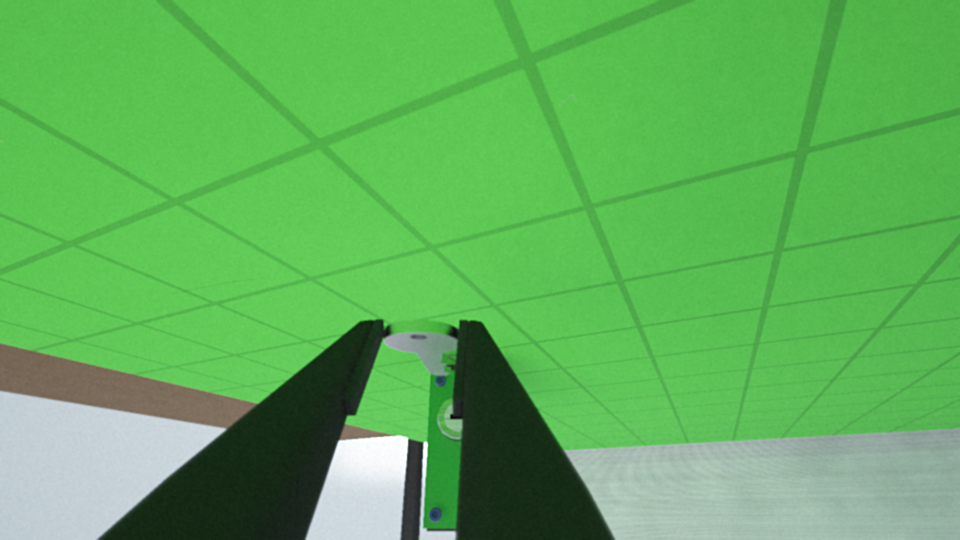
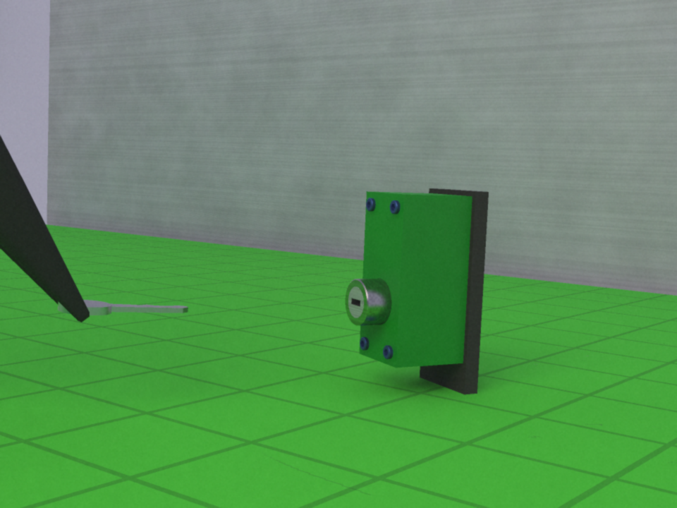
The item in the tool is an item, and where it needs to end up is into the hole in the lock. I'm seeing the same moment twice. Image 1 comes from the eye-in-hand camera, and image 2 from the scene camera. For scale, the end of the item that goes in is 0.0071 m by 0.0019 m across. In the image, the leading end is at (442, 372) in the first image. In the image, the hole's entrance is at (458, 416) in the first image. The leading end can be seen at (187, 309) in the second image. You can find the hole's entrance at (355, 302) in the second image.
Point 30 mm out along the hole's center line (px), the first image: (453, 403)
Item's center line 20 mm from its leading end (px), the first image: (433, 357)
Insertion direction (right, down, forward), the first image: [0.01, 0.48, 0.88]
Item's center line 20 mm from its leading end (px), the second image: (136, 308)
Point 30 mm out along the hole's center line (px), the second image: (290, 304)
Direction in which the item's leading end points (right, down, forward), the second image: [0.86, 0.04, 0.50]
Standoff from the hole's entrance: 74 mm
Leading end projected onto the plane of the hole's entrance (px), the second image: (356, 303)
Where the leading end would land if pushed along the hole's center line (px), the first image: (456, 415)
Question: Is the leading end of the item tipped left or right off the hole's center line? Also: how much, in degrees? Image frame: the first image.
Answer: Right, 2 deg
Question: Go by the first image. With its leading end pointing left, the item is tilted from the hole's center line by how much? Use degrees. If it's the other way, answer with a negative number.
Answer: -2
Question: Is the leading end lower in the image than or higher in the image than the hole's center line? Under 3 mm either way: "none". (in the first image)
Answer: none
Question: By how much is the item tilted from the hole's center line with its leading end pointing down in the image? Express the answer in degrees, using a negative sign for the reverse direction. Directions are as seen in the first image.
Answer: -3
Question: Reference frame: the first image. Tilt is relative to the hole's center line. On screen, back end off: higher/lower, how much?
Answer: Lower, 3°
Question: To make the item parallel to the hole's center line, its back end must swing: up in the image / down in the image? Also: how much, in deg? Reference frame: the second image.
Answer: Down, 3 deg
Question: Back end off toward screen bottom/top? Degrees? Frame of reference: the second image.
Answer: Toward screen top, 3°
